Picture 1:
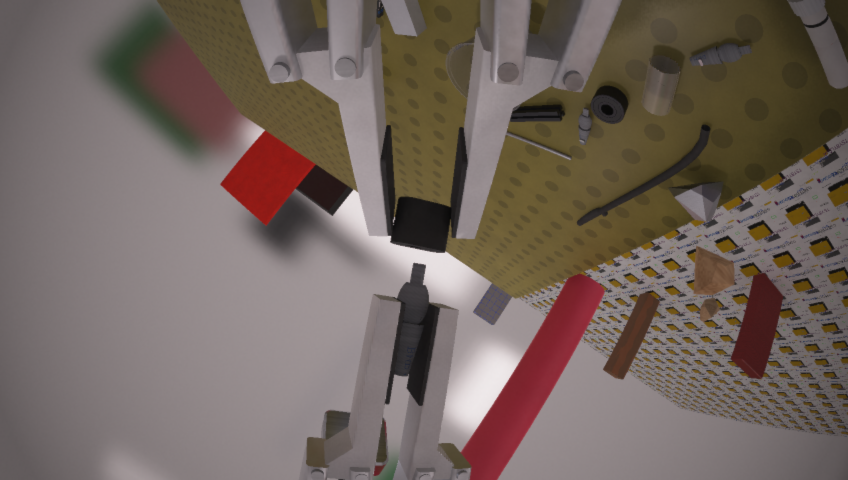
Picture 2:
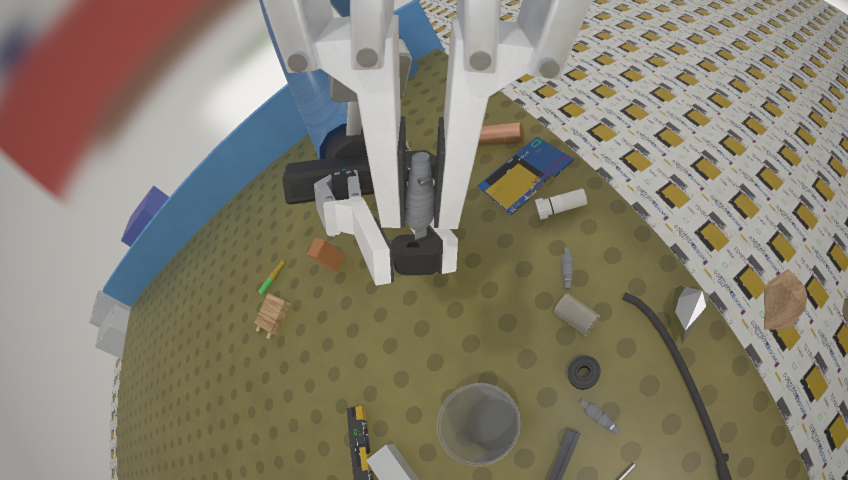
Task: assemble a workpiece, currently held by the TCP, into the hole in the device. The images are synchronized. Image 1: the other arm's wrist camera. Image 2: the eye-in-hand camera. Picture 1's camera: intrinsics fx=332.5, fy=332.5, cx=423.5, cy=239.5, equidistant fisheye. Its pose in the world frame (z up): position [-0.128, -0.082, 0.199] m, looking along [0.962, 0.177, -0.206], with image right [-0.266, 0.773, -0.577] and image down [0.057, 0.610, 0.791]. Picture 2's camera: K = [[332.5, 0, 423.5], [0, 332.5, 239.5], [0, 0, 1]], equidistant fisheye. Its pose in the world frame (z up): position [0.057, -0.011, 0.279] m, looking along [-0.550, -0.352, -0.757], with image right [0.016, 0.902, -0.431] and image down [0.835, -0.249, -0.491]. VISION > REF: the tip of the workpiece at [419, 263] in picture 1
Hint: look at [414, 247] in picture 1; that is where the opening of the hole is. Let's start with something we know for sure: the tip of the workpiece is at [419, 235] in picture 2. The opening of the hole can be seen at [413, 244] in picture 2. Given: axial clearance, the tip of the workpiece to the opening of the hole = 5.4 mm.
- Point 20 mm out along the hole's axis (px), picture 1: [404, 303]
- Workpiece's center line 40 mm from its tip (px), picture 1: [400, 374]
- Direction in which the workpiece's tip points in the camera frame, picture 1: [0.17, -0.98, 0.13]
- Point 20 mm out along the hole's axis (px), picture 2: [412, 212]
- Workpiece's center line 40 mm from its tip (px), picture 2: [420, 157]
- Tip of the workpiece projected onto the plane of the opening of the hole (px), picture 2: [419, 243]
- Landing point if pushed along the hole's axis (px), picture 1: [421, 248]

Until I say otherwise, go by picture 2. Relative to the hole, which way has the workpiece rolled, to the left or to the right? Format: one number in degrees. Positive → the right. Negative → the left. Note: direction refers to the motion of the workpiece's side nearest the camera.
+24

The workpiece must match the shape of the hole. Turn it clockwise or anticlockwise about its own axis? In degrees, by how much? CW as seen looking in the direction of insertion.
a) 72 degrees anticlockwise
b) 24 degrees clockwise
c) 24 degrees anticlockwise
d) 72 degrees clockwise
b

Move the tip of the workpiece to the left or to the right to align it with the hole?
Left

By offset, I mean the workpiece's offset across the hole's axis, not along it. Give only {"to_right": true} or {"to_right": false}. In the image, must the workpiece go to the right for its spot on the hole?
{"to_right": false}

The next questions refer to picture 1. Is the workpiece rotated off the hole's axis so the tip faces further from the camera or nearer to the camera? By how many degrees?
Nearer, 1 degree
